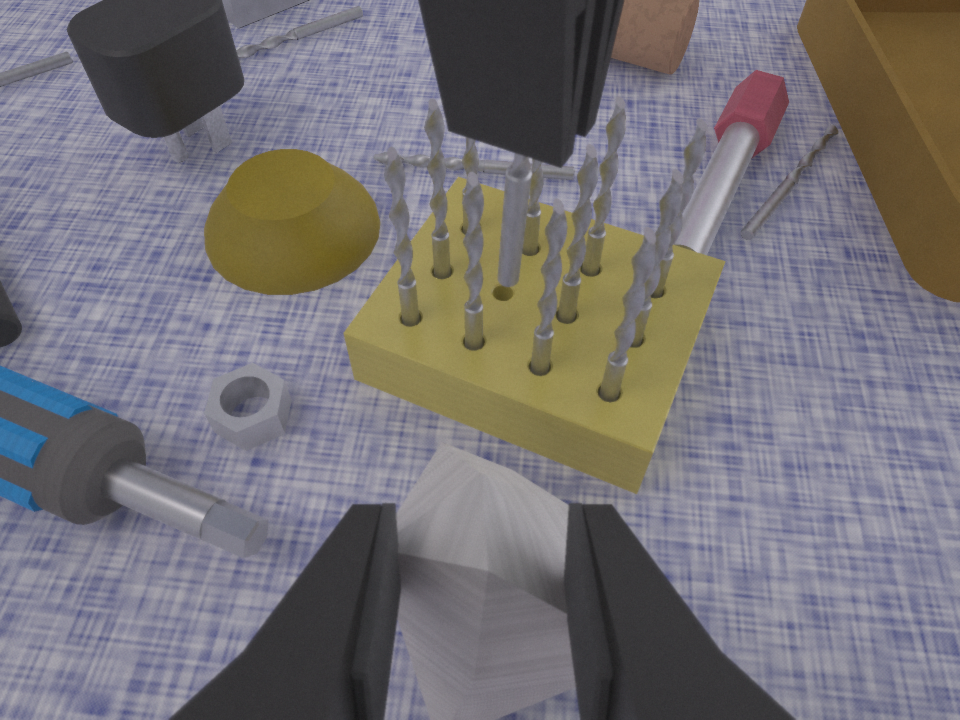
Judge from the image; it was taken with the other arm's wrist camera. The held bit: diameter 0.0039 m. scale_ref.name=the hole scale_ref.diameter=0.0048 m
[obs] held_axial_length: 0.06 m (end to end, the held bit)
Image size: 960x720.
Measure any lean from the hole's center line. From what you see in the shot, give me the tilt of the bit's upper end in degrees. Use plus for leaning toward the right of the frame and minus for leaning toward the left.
2°
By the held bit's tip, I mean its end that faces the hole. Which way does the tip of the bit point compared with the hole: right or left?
Left
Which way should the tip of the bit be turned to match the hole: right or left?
Right
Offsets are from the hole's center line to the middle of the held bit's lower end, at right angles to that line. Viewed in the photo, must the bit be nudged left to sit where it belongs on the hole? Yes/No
Yes
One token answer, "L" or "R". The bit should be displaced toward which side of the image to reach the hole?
L
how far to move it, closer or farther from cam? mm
farther, 22.9 mm
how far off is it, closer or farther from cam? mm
closer, 22.9 mm
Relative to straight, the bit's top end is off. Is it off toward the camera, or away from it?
toward
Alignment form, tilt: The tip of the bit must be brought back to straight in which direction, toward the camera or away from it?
The tip must be brought back 6° toward the camera.
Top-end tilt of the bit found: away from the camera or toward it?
The top end is tilted 6° toward the camera.
